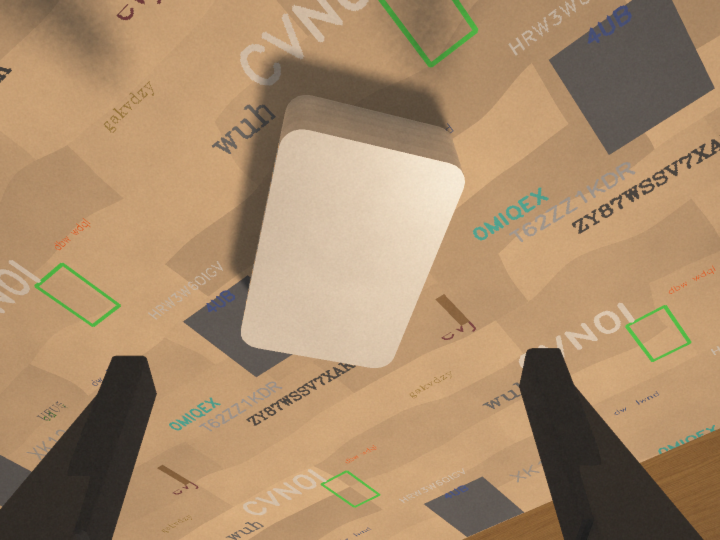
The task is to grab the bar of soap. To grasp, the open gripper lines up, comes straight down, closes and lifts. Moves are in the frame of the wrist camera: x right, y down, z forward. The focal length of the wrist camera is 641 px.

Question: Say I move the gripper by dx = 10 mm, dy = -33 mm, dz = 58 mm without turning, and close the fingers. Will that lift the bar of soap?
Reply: Yes

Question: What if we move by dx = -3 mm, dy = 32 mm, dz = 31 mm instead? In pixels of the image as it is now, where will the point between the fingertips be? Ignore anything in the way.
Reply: (331, 475)

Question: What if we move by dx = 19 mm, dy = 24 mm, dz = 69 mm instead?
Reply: (405, 412)
